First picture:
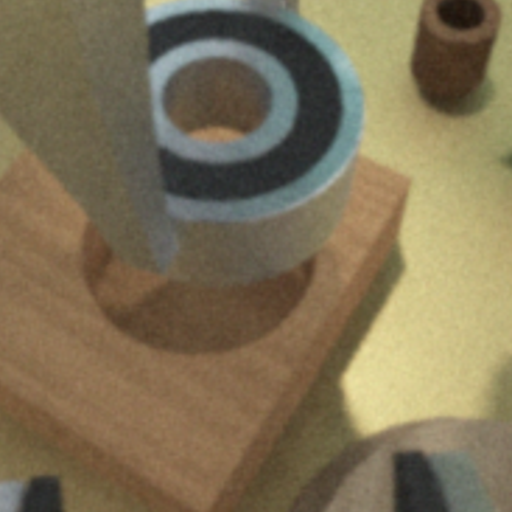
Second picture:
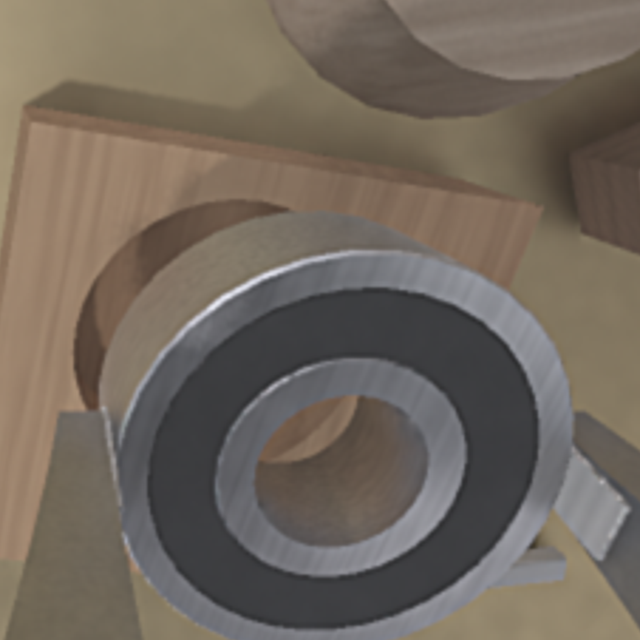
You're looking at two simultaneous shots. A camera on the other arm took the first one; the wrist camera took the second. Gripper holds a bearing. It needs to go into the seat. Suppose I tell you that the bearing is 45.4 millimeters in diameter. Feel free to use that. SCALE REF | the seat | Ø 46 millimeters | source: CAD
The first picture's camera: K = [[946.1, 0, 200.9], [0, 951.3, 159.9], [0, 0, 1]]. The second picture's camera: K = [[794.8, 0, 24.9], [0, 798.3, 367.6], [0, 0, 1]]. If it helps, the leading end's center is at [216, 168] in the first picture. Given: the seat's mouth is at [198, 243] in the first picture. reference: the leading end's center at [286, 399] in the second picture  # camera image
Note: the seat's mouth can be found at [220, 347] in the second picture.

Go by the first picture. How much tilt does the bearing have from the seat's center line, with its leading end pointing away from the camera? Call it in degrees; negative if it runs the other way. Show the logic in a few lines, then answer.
If it were straight, the bearing would be seen about 34° from end-on
It's seen about 37° from end-on
Its rear end leans 37 - 34 = 3° away from the camera, so its leading end points towards the camera
Final answer: -3
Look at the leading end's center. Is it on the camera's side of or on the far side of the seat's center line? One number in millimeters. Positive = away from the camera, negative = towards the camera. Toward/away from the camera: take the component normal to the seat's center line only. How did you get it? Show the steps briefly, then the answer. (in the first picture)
The first picture: leading end at [216, 168], seat at [198, 243]
The second picture: leading end at [286, 399], seat at [220, 347]
Let g be the gap along the axis, d the offset away from the first picture's camera, and s the offset to the right in the first picture
s ≈ 4.3 mm
In the first picture it looks 12.2 mm out along the axis: 0.5 g + 0.87 d - 0.02 s = 12.2
In the second picture it looks 2.7 mm across the axis (right is positive): -0.98 d + 0.17 s = 2.7
Solving: g = 28.1 mm, d = -2.0 mm
Final answer: -2.0
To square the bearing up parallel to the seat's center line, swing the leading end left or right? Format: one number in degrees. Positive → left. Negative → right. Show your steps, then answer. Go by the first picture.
Leading end at [216, 168]
10 mm back along its center line: [216, 130]
If it were straight, that would be at [213, 132]
The difference has a component of 3.2 px right
At about 6.26 px/mm, that's 3.2 / 6.26 = 0.5 mm
Its rear end leans asin(0.5 / 10) = 3° that way, so its leading end points left
Final answer: -3
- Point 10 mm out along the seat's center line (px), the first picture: [195, 216]
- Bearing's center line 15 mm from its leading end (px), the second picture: [330, 460]
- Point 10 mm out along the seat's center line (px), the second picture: [239, 374]
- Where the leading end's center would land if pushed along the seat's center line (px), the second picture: [221, 319]
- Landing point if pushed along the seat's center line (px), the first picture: [221, 250]
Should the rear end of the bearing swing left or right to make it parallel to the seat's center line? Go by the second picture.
Right
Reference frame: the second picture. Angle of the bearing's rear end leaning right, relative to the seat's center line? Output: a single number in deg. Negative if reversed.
-3
